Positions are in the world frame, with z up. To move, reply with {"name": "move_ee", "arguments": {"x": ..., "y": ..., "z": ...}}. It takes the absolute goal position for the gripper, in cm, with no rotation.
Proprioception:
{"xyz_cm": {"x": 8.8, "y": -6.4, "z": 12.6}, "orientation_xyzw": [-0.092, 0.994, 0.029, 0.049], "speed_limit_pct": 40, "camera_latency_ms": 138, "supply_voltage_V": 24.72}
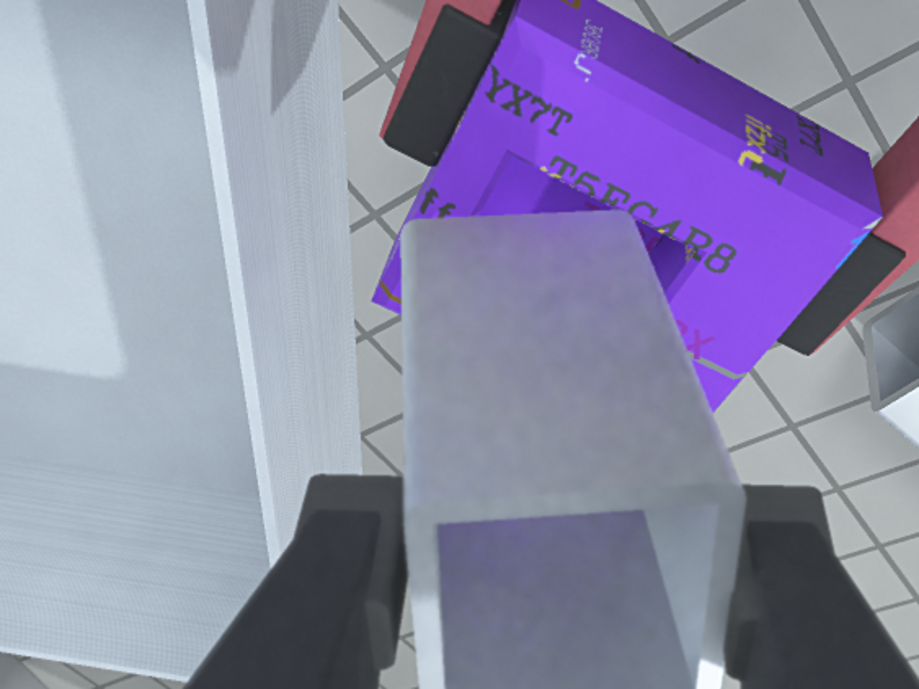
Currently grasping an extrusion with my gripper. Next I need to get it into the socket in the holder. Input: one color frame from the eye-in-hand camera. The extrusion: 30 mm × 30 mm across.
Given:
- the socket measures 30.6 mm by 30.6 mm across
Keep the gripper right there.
{"name": "move_ee", "arguments": {"x": 8.8, "y": -6.4, "z": 12.6}}
